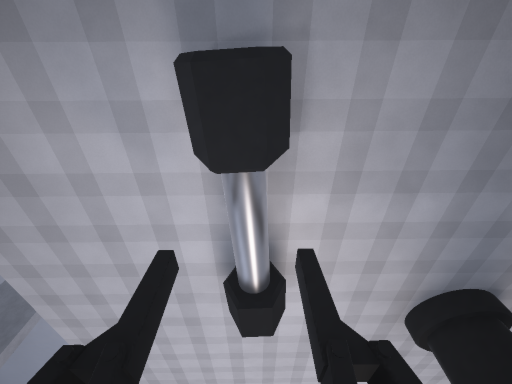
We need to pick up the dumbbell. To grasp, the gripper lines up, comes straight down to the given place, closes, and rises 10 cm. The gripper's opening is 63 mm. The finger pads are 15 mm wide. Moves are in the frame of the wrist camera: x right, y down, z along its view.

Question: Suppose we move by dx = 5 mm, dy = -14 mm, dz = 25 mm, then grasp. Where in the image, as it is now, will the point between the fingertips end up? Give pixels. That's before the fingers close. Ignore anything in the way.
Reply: (248, 225)

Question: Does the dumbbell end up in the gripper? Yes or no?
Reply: Yes
